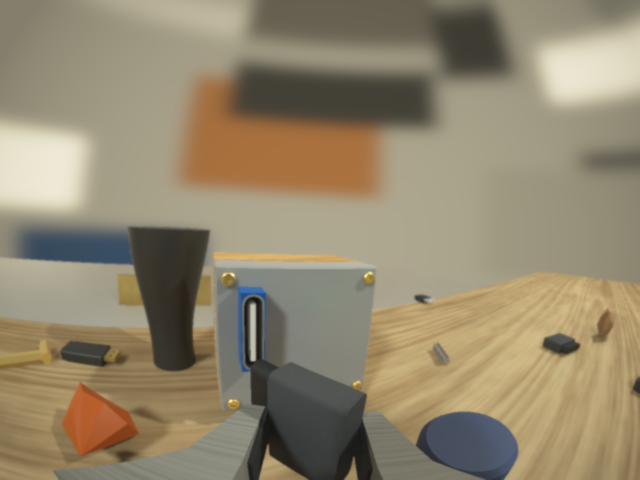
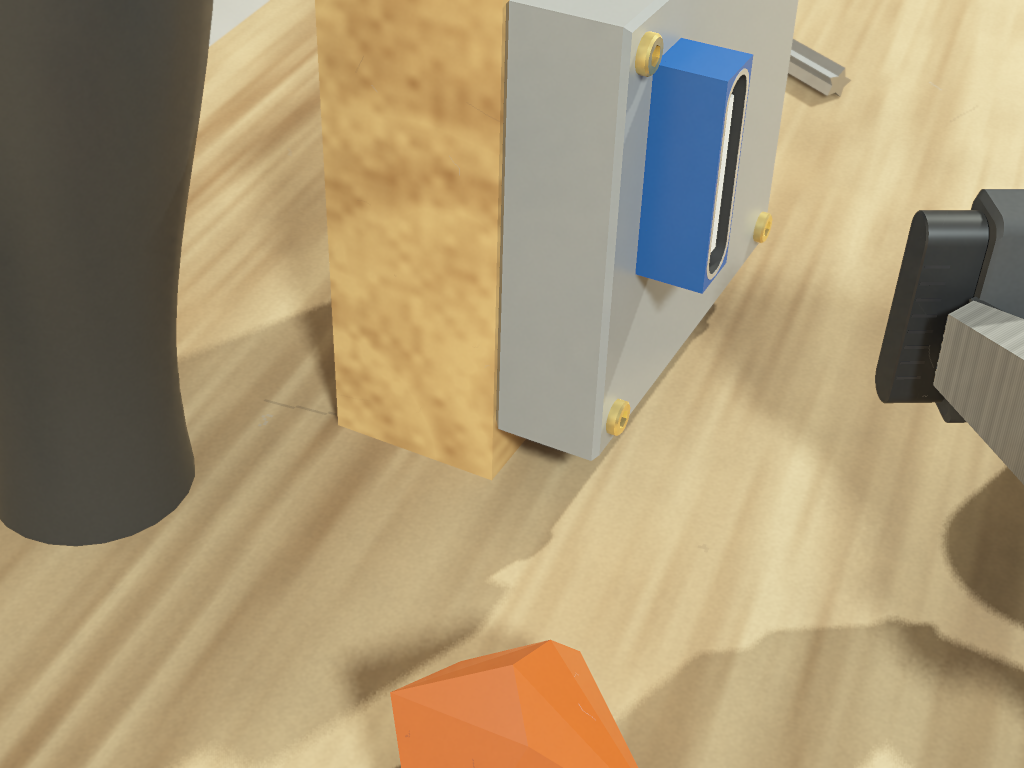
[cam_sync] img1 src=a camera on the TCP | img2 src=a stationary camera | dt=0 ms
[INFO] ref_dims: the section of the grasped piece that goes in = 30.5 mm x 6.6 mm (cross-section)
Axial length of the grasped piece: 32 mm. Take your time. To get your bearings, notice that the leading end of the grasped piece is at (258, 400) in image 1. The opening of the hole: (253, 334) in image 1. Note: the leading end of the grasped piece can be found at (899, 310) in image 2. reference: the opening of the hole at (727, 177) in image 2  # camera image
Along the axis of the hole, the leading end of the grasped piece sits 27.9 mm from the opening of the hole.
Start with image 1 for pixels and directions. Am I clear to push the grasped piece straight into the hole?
No. Swing the grasped piece's back end 30° to the left and 12° nearer to the camera, pivoting on its leading end. Move the grasped piece 6.7 mm to the right and 9.5 mm nearer to the camera. Then push it straight in.
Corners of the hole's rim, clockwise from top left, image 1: (244, 297), (262, 296), (262, 367), (245, 368)
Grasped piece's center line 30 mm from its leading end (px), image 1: (342, 446)
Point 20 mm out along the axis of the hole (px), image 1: (263, 358)
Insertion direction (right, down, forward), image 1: [-0.39, -0.06, 0.92]
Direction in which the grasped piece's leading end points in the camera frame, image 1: [-0.82, -0.10, 0.56]
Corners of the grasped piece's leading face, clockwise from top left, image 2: (915, 202), (930, 228), (884, 411), (871, 383)
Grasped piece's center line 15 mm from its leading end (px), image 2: (1004, 309)
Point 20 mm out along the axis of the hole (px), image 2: (864, 214)
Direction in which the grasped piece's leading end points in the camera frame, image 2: [-1.00, 0.01, -0.10]
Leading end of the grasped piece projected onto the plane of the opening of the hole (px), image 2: (709, 256)
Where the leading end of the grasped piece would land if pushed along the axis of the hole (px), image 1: (244, 359)
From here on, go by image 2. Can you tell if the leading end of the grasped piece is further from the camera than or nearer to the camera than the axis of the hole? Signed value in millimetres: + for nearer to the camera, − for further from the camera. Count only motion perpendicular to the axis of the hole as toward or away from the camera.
-2.7
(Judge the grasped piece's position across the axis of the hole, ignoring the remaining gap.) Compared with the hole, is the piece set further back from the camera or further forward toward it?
Further back
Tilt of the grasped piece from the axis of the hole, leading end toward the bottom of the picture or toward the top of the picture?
Down
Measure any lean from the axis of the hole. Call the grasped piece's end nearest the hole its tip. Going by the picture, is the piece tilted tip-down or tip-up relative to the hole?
tip-down
